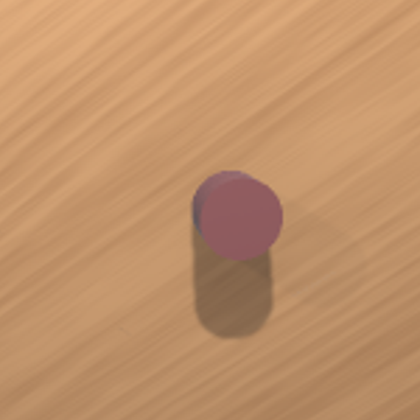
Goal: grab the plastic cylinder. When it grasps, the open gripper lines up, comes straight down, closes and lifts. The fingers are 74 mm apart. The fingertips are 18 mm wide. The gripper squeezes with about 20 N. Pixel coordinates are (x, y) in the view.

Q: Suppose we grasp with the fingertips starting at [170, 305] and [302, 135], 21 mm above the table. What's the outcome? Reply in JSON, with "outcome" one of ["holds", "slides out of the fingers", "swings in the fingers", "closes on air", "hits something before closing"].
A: {"outcome": "holds"}
